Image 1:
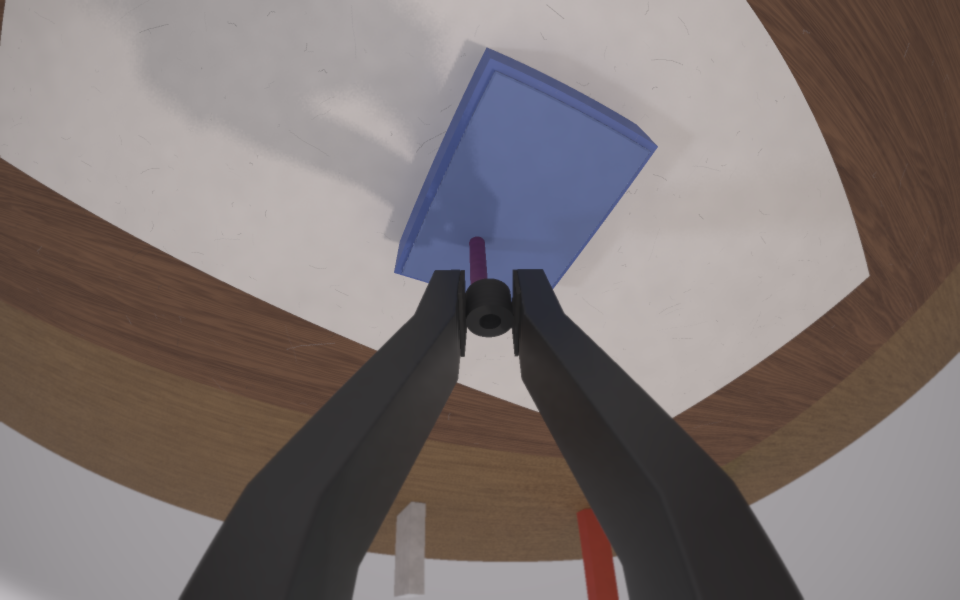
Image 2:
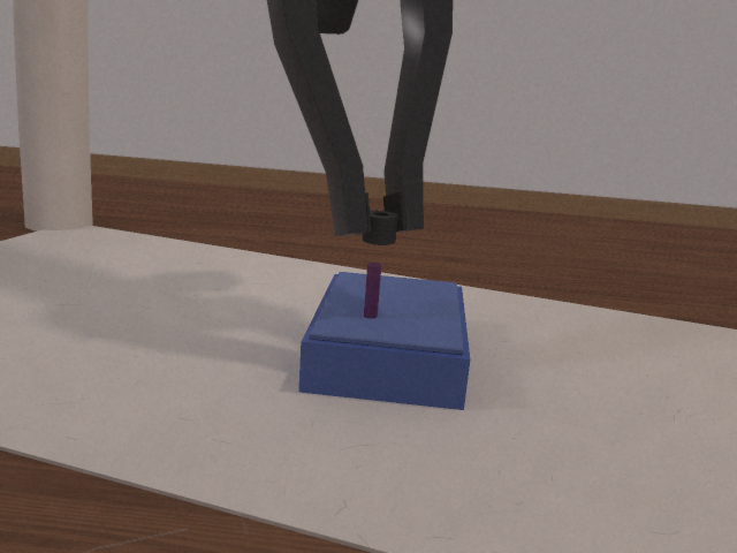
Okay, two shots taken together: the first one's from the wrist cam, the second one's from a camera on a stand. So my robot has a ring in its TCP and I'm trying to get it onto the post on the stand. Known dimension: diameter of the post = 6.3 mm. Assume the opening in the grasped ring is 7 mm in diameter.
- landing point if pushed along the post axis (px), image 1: [486, 275]
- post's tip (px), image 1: [479, 283]
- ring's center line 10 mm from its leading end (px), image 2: [380, 219]
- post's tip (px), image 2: [374, 264]
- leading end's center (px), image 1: [488, 294]
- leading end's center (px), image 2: [378, 241]
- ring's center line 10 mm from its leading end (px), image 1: [489, 316]
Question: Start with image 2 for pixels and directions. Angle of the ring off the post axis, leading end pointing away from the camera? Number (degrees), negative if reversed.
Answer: 0
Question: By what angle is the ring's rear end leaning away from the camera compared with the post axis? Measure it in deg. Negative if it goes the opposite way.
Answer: 0
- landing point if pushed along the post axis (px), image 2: [377, 262]
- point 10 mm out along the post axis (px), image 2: [376, 242]
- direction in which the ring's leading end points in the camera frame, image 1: [-0.04, -0.70, 0.71]
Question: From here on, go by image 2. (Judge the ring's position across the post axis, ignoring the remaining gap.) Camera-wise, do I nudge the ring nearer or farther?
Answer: nearer
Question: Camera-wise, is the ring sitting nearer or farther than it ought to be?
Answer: farther
